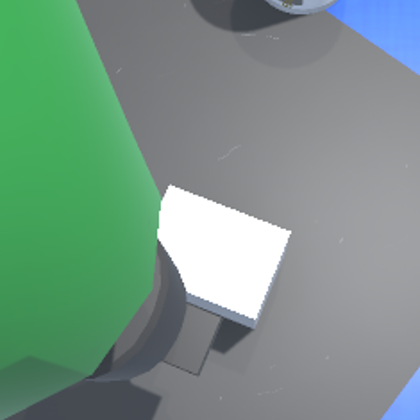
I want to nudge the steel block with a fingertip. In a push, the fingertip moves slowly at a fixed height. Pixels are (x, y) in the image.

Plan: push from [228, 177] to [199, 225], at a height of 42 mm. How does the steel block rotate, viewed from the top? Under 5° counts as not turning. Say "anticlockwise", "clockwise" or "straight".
anticlockwise
